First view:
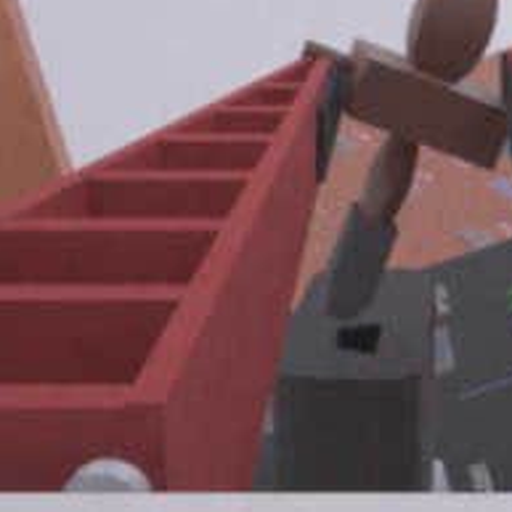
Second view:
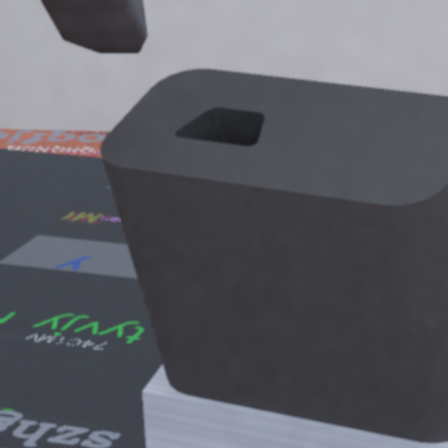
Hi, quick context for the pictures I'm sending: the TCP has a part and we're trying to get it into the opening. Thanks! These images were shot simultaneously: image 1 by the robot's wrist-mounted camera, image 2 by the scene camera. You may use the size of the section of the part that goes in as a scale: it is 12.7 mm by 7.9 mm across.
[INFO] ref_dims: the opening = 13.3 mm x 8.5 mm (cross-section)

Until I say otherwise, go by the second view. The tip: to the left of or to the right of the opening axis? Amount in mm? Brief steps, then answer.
Tip at (121, 42), opening at (225, 125)
Gap along the axis ≈ 11.0 mm
Pushed straight in, it lands at (139, 107)
Its miss has a component of 79.8 px left
Scale that way ≈ 6.9 px/mm
Offset = 79.8 / 6.9 = 11.6 mm
Answer: 11.6 mm left

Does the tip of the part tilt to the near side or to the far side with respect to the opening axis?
Far side

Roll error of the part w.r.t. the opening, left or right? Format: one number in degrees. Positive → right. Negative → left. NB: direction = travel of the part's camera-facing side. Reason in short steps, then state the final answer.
Across its tip, its midline runs from (100, 42) to (142, 42)
Matched to the opening, that would run from (102, 38) to (141, 46)
So it's rolled about 12° right
Answer: +12

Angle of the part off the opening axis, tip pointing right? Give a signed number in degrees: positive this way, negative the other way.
+8

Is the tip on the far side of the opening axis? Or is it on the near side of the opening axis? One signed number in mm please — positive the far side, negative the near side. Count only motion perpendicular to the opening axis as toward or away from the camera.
+10.6

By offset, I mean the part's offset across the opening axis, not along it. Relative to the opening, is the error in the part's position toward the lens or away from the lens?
Away from the lens

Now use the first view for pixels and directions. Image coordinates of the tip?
(335, 312)

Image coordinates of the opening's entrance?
(357, 337)

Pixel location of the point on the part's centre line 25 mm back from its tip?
(389, 177)

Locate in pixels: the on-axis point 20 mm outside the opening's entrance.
(357, 232)

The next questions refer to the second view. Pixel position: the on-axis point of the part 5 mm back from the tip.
(110, 20)

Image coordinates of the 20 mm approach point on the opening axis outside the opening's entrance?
(197, 1)

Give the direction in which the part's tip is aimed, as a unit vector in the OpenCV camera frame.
[0.16, 0.47, 0.87]

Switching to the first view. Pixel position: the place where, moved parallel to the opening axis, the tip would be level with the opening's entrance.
(335, 375)

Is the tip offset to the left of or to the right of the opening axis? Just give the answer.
Left

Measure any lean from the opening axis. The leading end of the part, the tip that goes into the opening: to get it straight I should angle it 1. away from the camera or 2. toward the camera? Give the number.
1

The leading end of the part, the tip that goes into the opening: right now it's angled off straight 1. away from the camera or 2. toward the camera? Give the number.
2

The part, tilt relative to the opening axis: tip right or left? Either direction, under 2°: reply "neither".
Left

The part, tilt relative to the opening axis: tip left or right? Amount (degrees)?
22° left
